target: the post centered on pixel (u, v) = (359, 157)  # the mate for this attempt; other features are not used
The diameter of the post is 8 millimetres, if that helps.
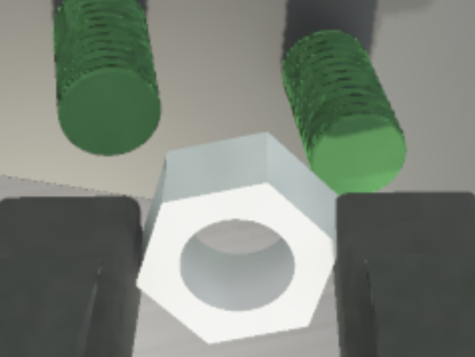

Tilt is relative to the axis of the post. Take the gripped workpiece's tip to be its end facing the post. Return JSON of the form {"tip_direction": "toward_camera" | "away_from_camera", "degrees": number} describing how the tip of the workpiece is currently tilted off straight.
{"tip_direction": "away_from_camera", "degrees": 3}

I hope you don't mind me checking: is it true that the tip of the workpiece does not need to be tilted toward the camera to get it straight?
No

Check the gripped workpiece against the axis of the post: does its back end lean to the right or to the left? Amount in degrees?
8° left

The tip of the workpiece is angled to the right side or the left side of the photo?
It is angled to the right side.
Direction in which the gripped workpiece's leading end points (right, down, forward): [0.02, -0.52, 0.86]
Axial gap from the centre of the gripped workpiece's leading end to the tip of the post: 5 mm
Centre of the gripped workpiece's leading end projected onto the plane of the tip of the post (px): (229, 172)
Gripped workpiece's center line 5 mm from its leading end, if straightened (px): (248, 250)
